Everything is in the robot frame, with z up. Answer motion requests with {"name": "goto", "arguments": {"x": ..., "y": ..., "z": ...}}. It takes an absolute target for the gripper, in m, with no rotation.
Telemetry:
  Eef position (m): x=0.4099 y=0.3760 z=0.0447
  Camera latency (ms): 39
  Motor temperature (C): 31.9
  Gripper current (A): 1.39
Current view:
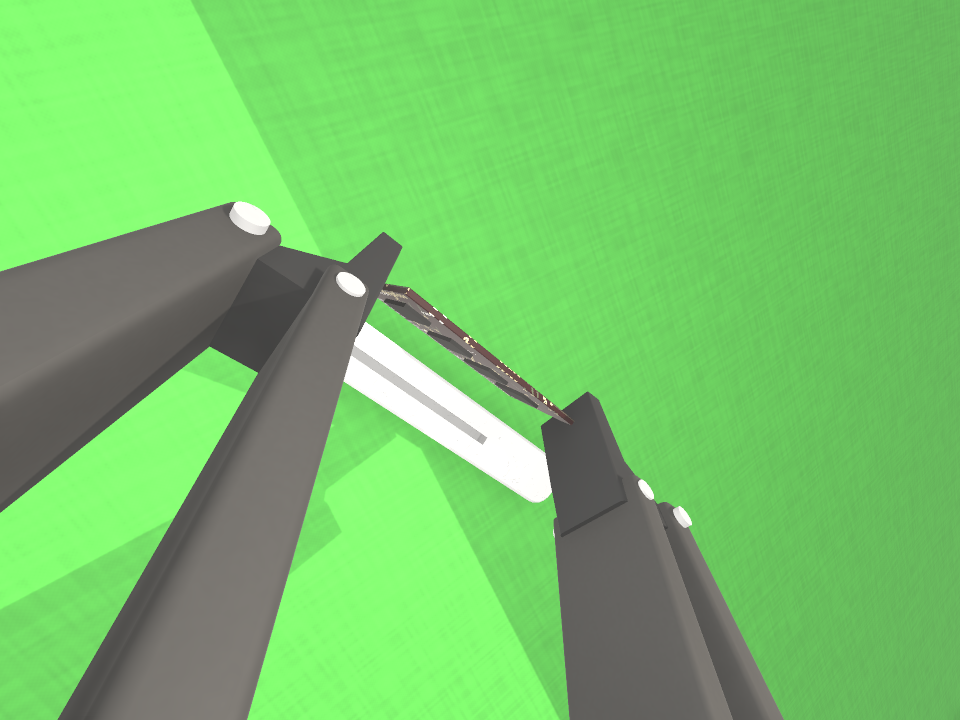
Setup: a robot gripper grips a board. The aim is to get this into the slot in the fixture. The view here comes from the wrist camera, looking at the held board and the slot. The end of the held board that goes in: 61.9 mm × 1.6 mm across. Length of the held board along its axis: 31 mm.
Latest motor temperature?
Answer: 31.9 C
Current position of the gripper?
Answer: x=0.4099 y=0.3760 z=0.0447
